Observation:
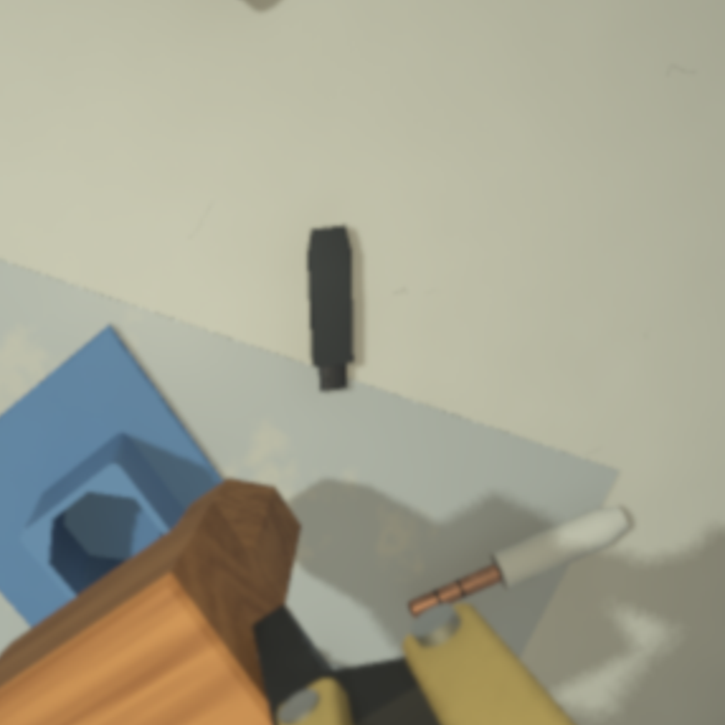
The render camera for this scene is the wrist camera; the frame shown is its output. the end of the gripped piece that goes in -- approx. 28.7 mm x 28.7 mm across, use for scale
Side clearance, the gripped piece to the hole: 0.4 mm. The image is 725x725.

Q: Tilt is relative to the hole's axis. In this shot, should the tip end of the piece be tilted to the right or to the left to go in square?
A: It should be tilted to the left.

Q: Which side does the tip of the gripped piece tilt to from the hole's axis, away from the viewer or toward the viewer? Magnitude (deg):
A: Away, 1 deg

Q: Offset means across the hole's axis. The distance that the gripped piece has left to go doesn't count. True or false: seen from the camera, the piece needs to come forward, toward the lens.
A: False

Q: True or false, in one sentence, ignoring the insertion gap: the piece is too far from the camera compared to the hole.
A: False, it is not too far from the camera.
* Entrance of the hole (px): (105, 549)
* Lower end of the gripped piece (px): (241, 537)
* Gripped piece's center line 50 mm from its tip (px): (214, 603)
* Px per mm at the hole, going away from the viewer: 3.6
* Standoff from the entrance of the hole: 8.7 mm
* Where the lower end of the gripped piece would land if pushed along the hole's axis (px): (239, 527)
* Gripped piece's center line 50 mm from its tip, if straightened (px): (257, 609)
